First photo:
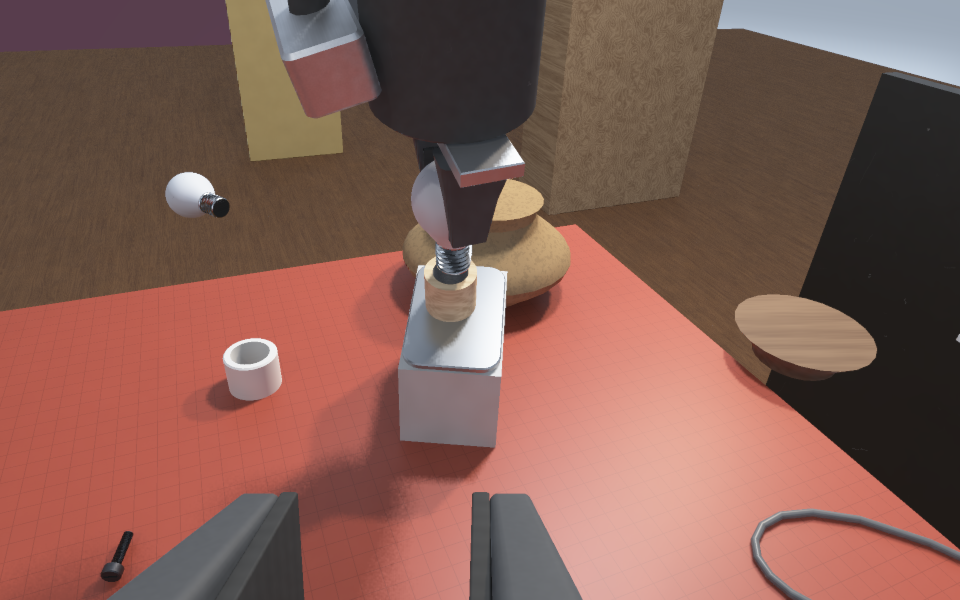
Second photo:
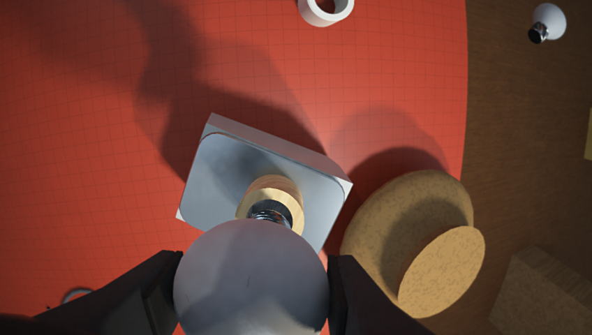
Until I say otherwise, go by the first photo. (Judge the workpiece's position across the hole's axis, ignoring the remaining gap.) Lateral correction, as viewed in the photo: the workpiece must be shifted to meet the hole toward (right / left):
Left
